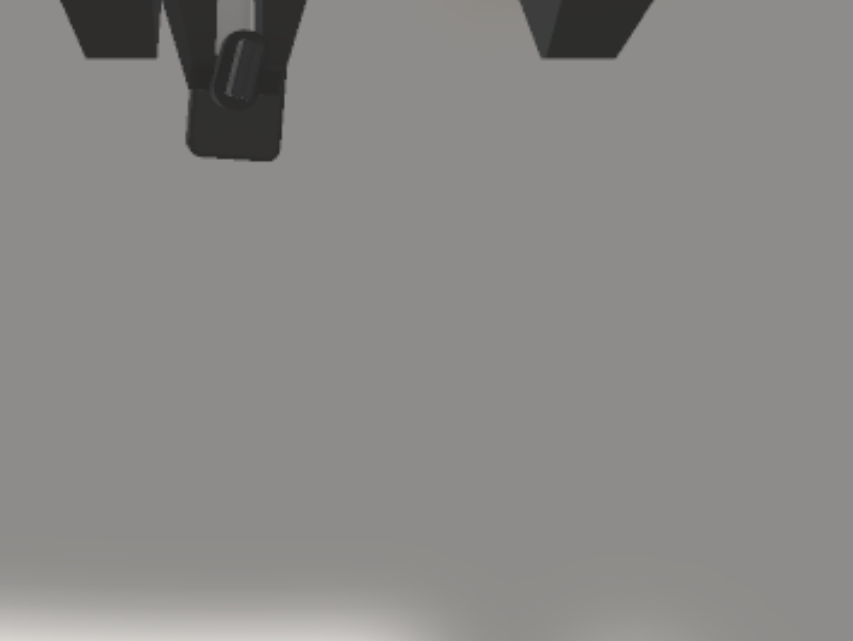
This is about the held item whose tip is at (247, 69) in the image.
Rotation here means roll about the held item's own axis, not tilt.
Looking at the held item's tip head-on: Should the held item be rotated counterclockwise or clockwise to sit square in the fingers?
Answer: Counterclockwise
